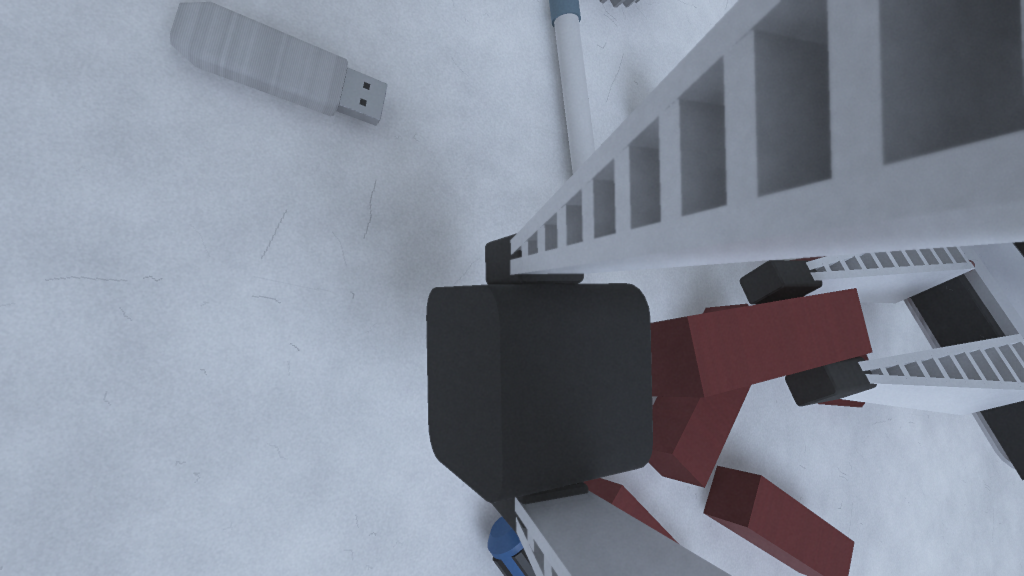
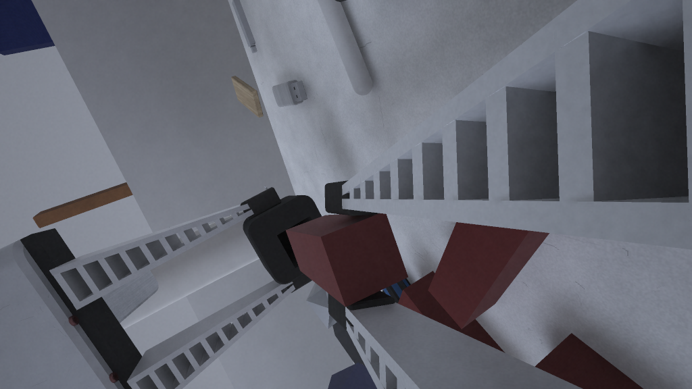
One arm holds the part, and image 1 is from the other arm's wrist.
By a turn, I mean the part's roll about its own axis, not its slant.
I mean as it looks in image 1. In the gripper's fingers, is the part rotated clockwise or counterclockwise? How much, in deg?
clockwise, 17.3 degrees

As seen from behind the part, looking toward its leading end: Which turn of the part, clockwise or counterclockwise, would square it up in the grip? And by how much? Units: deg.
clockwise, 17.3 degrees
